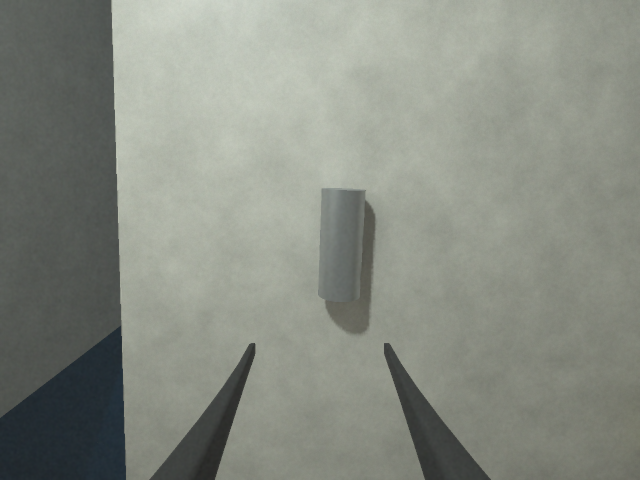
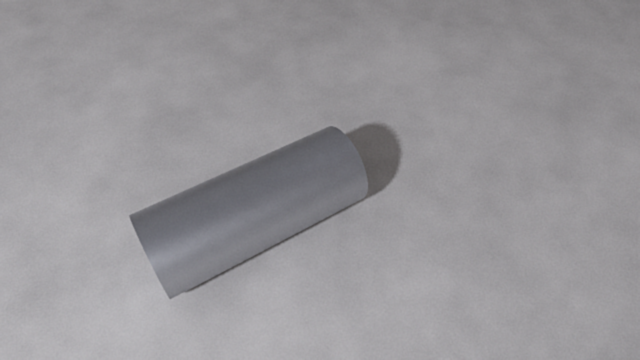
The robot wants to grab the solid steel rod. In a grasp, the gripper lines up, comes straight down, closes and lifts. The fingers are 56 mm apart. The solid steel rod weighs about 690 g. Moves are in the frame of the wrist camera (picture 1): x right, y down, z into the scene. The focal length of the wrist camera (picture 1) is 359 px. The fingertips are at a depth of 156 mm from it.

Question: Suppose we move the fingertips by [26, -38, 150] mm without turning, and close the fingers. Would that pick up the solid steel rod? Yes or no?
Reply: Yes
